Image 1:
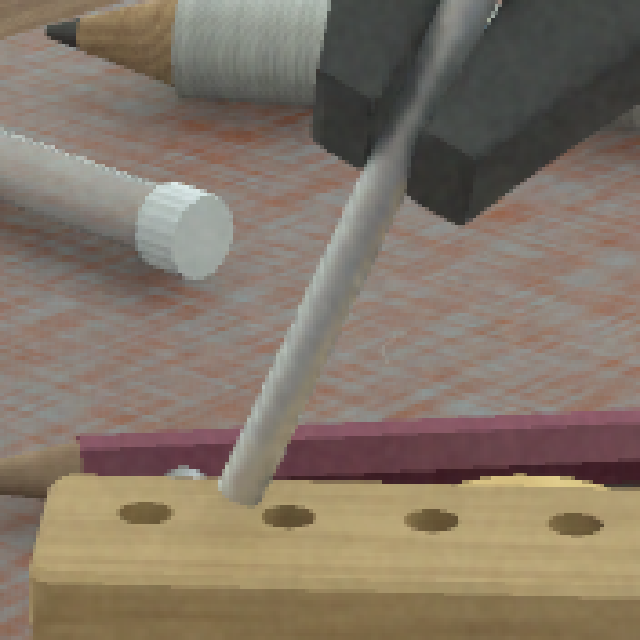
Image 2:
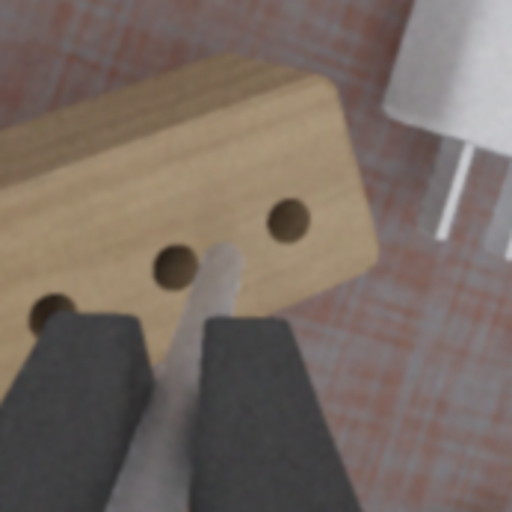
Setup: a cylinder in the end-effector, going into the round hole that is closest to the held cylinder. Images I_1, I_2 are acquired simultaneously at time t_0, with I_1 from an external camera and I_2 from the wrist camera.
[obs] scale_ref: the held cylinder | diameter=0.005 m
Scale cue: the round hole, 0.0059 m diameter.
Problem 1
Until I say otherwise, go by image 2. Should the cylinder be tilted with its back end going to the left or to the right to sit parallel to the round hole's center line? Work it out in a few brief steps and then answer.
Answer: Tip at (223,262)
50 mm back along its center line: (168,439)
If it were straight, that would be at (426,424)
The difference has a component of 240.6 px to the left
At about 12.13 px/mm, that's 240.6 / 12.13 = 19.8 mm
Its back end leans asin(19.8 / 50) = 23° that way, so its tip points to the right
Answer: right
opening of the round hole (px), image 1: (288,516)
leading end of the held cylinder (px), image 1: (239,491)
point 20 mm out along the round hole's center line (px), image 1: (289,339)
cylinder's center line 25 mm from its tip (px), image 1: (329,299)
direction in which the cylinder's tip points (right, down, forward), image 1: [-0.38, 0.70, 0.60]
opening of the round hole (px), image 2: (175,267)
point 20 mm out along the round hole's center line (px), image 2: (229,317)
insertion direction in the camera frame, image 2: [-0.37, -0.07, 0.93]
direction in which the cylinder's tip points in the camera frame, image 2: [0.03, -0.07, 1.00]
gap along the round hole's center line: 2.4 mm
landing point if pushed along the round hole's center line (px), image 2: (217,257)
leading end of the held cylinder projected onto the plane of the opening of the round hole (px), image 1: (239,512)
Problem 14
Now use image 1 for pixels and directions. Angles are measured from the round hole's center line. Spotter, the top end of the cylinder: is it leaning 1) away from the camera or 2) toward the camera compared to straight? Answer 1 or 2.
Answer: 2
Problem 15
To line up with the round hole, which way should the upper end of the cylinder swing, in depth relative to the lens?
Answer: Away from the lens
